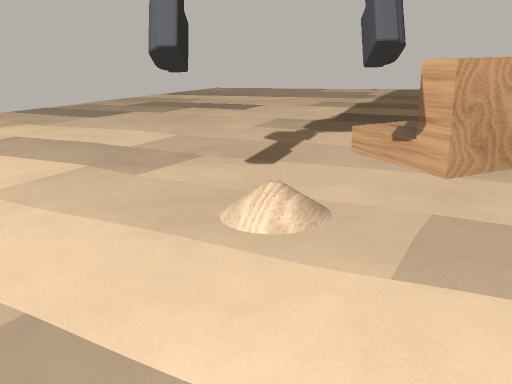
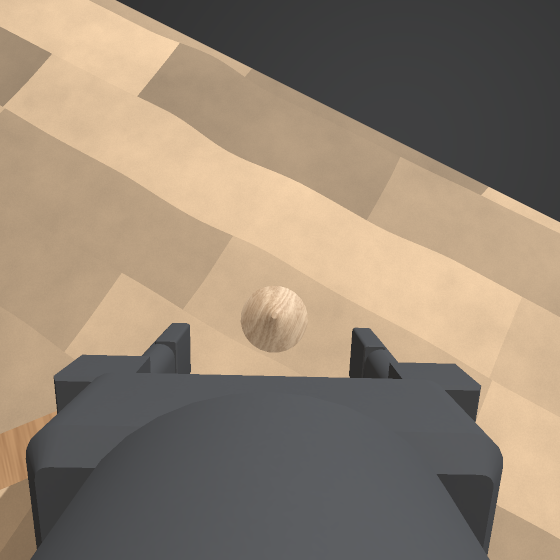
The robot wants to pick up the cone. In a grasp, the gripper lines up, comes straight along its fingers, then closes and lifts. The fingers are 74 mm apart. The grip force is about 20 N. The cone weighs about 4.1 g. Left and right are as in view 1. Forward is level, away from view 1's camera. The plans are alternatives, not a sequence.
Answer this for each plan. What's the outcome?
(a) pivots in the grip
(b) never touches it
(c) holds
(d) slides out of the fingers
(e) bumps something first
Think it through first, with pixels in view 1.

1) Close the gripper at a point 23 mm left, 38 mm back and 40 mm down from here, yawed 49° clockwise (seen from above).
Open fingertips: (162, 164) and (291, 204)
Their height above the table: 18 mm
Way in: clear.
Between the pads: nothing. They close 9 mm to the side of it.
Answer: b

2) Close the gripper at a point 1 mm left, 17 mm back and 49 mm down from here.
Open fingertips: (183, 189) and (372, 185)
Their height above the table: 9 mm
Way in: clear.
The fingers overlap it by 2 mm from their tips.
They meet a corner or a slope.
That's too steep for friction to hold.
Answer: d
